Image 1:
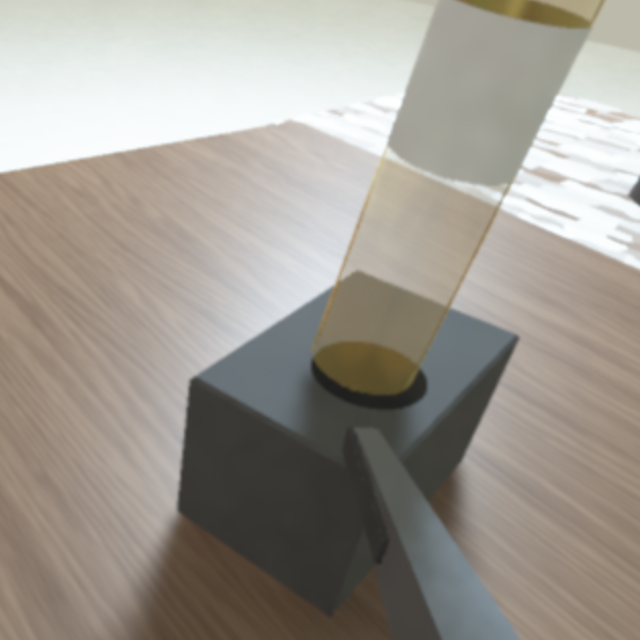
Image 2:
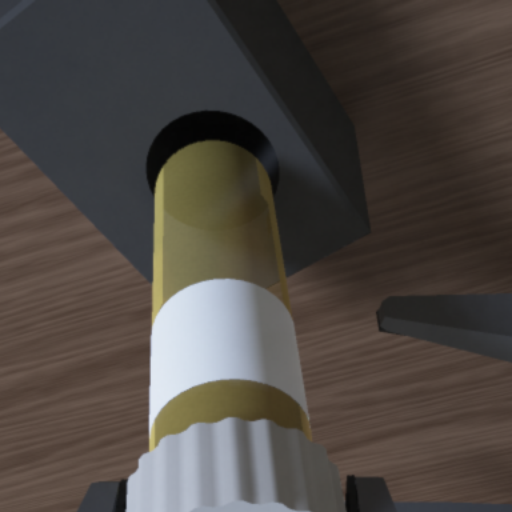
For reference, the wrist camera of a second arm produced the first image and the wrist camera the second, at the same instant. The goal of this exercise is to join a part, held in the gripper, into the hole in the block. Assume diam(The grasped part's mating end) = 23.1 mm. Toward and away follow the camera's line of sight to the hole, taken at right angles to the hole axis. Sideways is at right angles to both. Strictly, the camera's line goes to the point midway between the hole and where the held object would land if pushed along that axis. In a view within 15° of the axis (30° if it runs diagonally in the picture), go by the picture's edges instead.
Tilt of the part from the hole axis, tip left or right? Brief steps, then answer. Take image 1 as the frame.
Tip at [360, 364]
50 mm back along its center line: [457, 140]
If it were straight, that would be at [429, 134]
The difference has a component of 29.1 px right
At about 5.92 px/mm, that's 29.1 / 5.92 = 4.9 mm
Its tail end leans asin(4.9 / 50) = 6° that way, so its tip points left
Answer: Left
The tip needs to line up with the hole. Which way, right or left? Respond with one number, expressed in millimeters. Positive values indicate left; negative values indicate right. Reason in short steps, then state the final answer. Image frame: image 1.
Tip at [360, 364], hole at [368, 373]
Gap along the axis ≈ 2.8 mm
Pushed straight in, it lands at [357, 374]
Its miss has a component of 9.8 px left
Scale that way ≈ 4.53 px/mm
Offset = 9.8 / 4.53 = 2.2 mm
Answer: -2.2
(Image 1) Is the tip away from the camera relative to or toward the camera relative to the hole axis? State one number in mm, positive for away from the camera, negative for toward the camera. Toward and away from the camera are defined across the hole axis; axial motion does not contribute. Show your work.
Image 1: tip at [360, 364], hole at [368, 373]
Image 2: tip at [213, 194], hole at [213, 174]
Let g be the gap along the axis, d the offset away from image 1's camera, and s the offset to the right in image 1
s ≈ -2.2 mm
In image 1 it looks 1.4 mm out along the axis: 0.83 g + 0.55 d = 1.4
In image 2 it looks 0.3 mm across the axis (right is positive): -0.85 d + 0.53 s = 0.3
Solving: g = 2.8 mm, d = -1.7 mm
Answer: -1.7
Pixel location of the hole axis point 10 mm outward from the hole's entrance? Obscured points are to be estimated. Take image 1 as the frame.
[380, 336]
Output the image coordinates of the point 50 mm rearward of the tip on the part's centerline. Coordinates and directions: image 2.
[224, 351]
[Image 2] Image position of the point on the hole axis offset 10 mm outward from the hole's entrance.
[212, 203]
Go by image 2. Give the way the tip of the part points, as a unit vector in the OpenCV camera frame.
[-0.09, -0.72, 0.68]
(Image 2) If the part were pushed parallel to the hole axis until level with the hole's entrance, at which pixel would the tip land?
[214, 186]
